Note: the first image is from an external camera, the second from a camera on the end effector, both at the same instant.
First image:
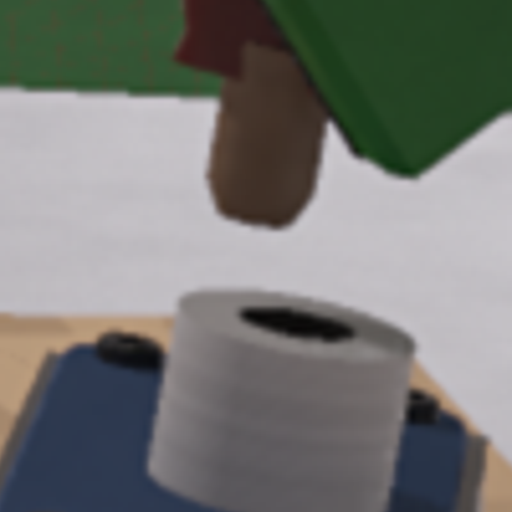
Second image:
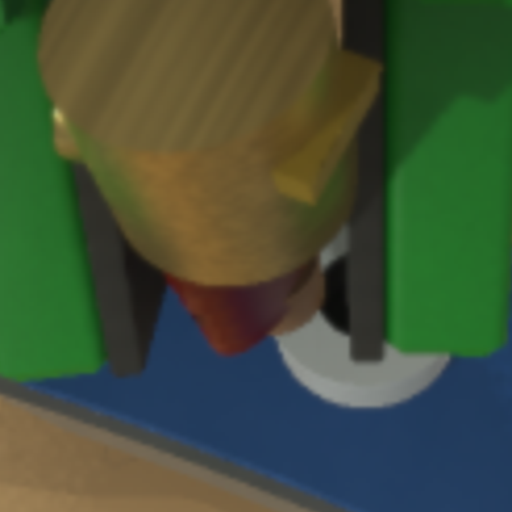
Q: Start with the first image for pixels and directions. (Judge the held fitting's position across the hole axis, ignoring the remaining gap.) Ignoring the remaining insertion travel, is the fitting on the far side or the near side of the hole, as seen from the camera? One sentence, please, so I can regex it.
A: It is on the far side.
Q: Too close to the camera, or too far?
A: Too far.
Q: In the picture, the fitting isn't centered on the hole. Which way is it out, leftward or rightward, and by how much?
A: Leftward, 4.6 mm
